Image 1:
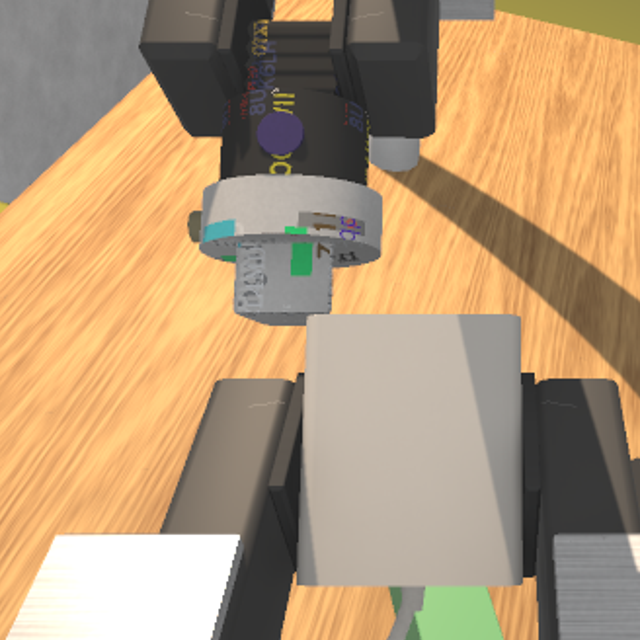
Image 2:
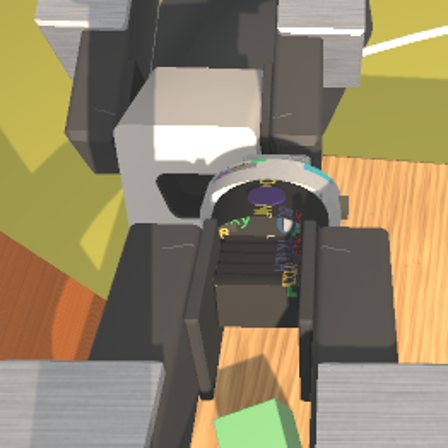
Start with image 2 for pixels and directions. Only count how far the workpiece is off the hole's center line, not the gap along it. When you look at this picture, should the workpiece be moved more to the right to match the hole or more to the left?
left
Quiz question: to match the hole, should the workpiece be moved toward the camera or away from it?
Away from it
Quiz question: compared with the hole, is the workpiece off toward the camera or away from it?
Toward it
